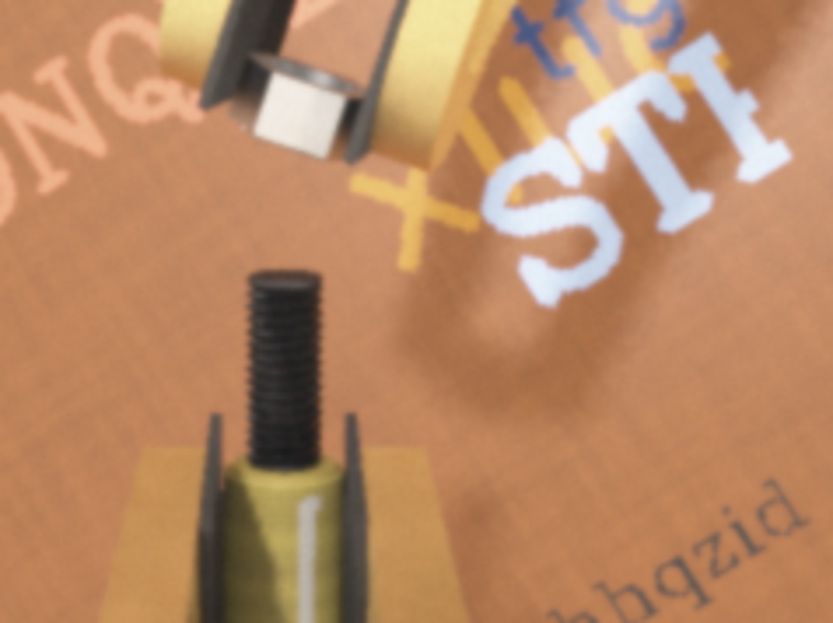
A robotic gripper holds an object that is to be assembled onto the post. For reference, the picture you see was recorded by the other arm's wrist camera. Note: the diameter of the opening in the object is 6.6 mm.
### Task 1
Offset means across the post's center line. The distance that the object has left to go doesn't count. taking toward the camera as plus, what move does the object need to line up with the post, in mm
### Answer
+3.6 mm

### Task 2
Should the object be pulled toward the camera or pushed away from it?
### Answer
pulled

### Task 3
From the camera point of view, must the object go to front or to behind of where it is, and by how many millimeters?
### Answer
To front, 3.6 mm

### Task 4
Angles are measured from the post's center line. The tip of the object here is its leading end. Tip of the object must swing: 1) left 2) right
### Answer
2

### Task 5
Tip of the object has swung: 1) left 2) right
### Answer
1

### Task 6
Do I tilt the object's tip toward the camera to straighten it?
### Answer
Yes.

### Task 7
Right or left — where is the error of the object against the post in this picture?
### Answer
Right

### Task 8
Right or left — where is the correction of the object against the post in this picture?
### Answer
Left

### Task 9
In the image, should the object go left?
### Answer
Yes
